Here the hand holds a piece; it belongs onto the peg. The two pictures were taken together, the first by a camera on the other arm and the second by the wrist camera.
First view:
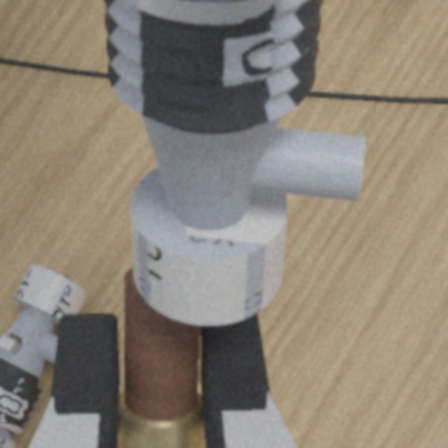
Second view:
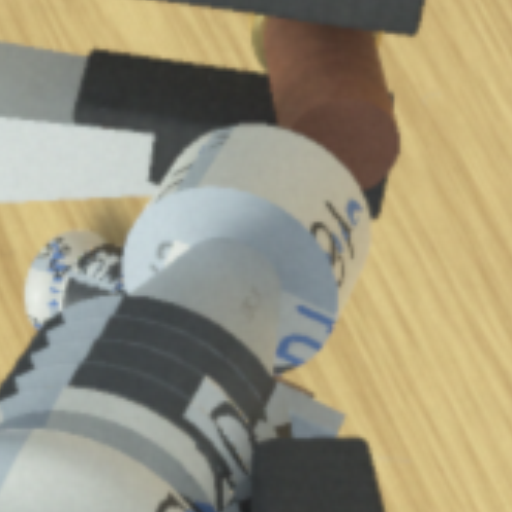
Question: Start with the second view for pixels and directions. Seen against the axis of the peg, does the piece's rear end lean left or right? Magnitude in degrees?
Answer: 20 degrees left

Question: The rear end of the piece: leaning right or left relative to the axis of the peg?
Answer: Left

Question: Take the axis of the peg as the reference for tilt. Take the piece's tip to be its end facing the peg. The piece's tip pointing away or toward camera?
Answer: away

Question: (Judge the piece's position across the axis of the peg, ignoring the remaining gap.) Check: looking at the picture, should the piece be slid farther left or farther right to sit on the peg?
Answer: Farther right

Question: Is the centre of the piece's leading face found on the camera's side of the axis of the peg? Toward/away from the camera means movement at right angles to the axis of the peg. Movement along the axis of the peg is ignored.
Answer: No

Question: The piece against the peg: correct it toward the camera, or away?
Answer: toward the camera
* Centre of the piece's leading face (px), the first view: (207, 270)
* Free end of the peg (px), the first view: (163, 276)
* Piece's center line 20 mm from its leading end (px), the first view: (209, 169)
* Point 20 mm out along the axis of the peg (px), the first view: (165, 155)
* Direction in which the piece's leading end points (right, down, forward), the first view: [0.01, 0.72, 0.69]
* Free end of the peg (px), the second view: (342, 148)
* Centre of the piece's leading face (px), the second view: (266, 218)
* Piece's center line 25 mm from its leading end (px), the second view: (193, 347)
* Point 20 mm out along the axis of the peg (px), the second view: (367, 263)
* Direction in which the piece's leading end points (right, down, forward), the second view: [0.36, -0.52, 0.77]
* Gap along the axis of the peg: 4.3 mm
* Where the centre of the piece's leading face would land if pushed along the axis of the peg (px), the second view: (263, 194)
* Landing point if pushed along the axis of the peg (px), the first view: (206, 296)
